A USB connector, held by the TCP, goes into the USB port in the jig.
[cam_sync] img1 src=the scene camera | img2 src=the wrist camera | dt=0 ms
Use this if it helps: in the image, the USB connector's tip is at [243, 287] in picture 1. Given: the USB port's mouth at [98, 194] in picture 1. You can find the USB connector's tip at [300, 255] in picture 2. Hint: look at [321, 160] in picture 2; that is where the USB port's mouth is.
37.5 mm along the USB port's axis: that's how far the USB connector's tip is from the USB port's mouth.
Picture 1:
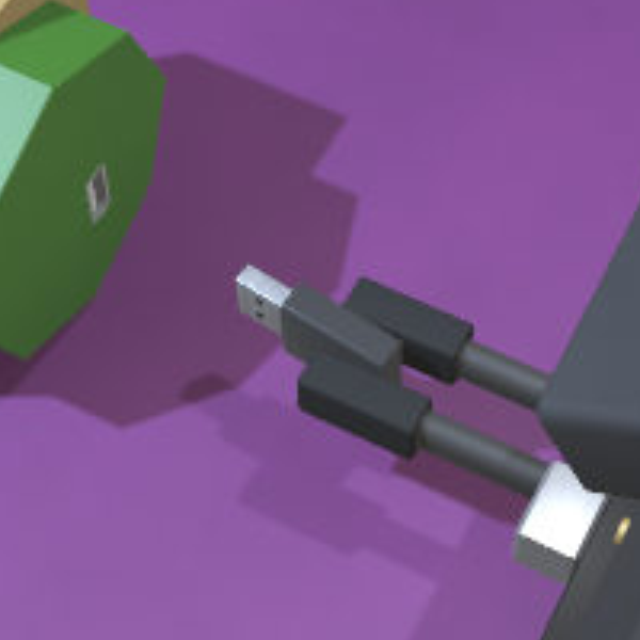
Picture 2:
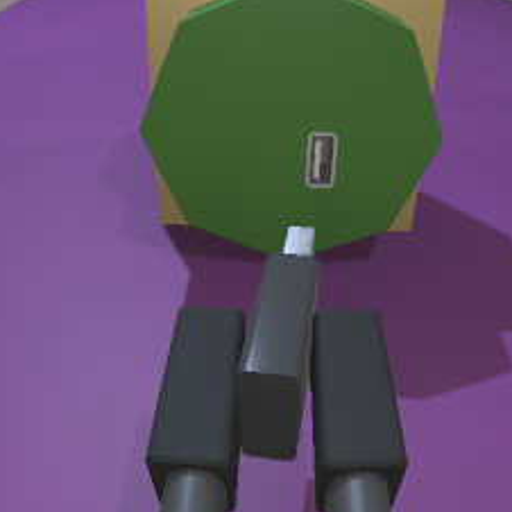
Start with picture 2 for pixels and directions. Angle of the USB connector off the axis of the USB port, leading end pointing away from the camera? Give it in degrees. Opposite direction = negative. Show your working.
Leading end at [300, 255]
30 mm back along its center line: [275, 385]
If it were straight, that would be at [306, 388]
The difference has a component of 3.4 px closer to the camera
At about 4.91 px/mm, that's 3.4 / 4.91 = 0.7 mm
Its back end leans asin(0.7 / 30) = 1° that way, so its leading end points farther from the camera
Final answer: 1
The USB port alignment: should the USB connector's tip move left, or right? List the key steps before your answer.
Leading end at [300, 255], USB port at [321, 160]
Gap along the axis ≈ 37.5 mm
Pushed straight in, it lands at [296, 162]
Its miss has a component of 24.6 px left
Scale that way ≈ 4.25 px/mm
Offset = 24.6 / 4.25 = 5.8 mm
Final answer: Right
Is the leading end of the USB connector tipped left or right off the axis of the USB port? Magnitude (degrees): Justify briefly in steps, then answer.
Leading end at [300, 255]
30 mm back along its center line: [275, 385]
If it were straight, that would be at [306, 388]
The difference has a component of 30.3 px left
At about 7.66 px/mm, that's 30.3 / 7.66 = 4.0 mm
Its back end leans asin(4.0 / 30) = 8° that way, so its leading end points right
Final answer: Right, 8 deg
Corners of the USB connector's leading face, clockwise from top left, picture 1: [248, 263], [251, 295], [238, 310], [234, 278]
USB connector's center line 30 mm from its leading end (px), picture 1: [366, 361]
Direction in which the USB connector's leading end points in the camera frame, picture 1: [-0.82, -0.48, 0.32]
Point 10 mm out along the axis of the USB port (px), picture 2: [324, 180]
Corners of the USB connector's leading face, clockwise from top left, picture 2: [288, 225], [315, 227], [312, 283], [287, 281]
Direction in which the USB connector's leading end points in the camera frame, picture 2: [0.14, -0.50, 0.86]
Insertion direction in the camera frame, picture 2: [0.01, -0.51, 0.86]
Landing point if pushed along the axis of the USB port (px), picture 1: [83, 216]
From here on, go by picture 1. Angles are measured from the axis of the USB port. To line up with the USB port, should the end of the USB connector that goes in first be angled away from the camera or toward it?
toward
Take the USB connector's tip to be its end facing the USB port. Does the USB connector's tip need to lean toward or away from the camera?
It needs to lean toward the camera.
